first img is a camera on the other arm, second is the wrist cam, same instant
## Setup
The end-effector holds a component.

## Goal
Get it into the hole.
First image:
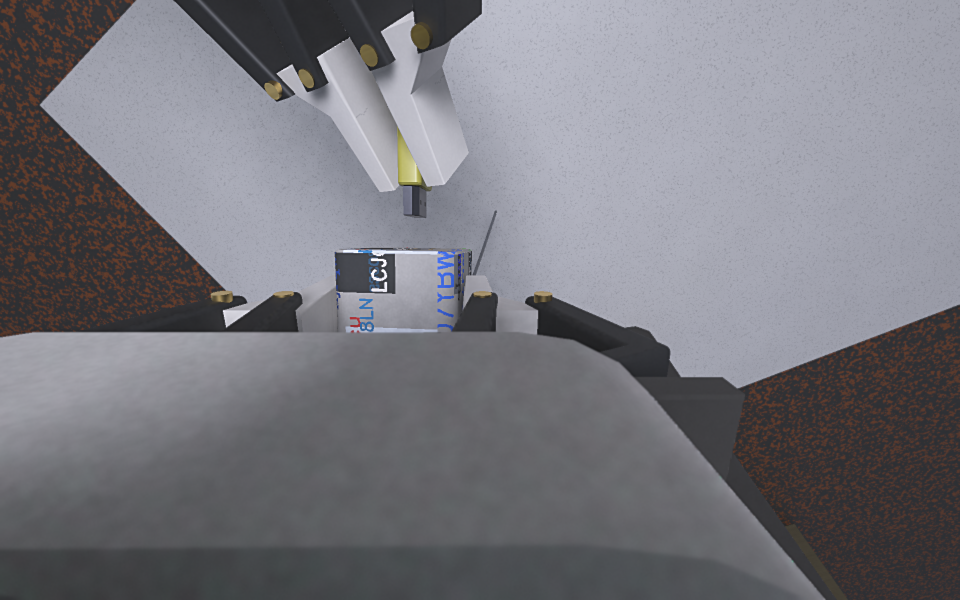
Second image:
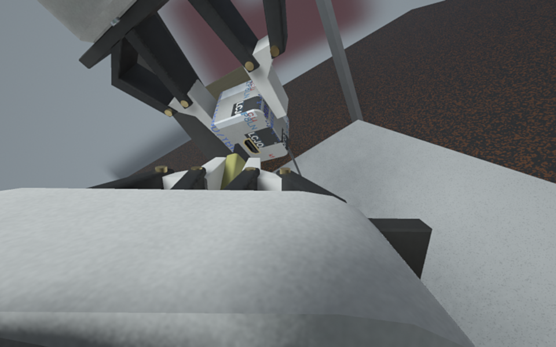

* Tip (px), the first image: (416, 216)
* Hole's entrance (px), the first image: (423, 249)
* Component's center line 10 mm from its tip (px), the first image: (415, 184)
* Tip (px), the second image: (241, 150)
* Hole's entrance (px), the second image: (251, 146)
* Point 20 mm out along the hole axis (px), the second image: (247, 171)
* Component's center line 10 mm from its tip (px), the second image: (239, 163)
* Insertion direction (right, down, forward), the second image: [0.04, -0.83, 0.55]
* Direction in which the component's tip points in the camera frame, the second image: [0.04, -0.83, 0.55]
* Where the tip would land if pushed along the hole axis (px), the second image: (243, 137)
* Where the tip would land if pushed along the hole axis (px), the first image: (416, 249)

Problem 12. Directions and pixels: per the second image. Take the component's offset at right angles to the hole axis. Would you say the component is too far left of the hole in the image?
Yes

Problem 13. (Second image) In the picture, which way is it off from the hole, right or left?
left

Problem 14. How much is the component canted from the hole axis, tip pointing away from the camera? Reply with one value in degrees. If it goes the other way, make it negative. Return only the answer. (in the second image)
0

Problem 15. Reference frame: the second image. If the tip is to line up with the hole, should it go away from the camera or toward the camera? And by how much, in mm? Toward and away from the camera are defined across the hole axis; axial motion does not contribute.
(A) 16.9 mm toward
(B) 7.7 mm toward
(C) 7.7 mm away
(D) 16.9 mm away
C

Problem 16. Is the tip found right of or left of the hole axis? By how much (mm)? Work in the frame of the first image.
Left, 2.3 mm

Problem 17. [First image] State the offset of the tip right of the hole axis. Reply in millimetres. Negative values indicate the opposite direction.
-2.3
